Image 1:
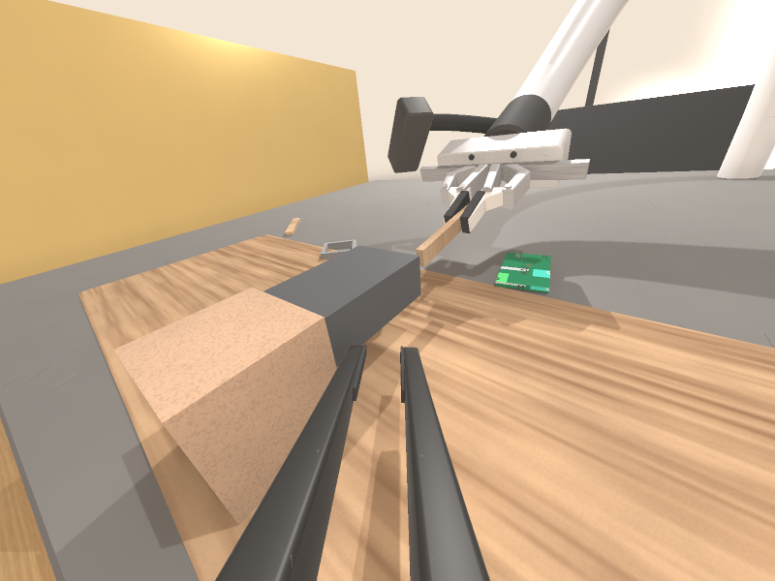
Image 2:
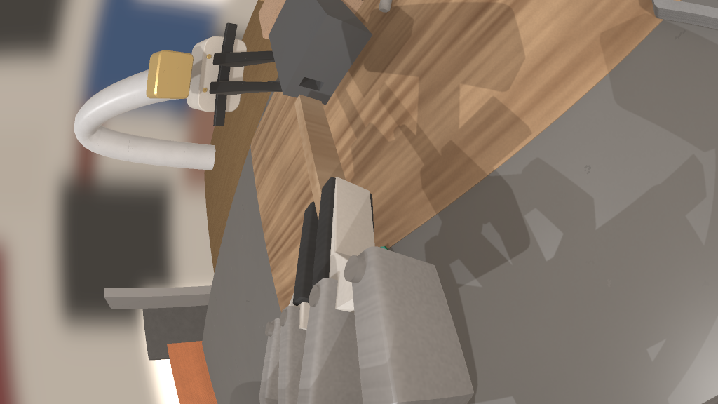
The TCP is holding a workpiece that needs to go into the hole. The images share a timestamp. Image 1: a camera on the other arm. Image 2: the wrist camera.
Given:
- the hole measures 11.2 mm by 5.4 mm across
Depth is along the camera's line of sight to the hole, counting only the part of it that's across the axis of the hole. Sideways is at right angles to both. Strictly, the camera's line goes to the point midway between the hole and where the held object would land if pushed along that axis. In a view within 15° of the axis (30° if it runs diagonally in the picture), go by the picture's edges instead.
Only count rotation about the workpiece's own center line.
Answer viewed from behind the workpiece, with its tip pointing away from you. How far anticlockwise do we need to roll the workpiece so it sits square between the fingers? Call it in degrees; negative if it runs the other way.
0
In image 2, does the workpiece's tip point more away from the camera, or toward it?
away
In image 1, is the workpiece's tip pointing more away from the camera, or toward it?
toward
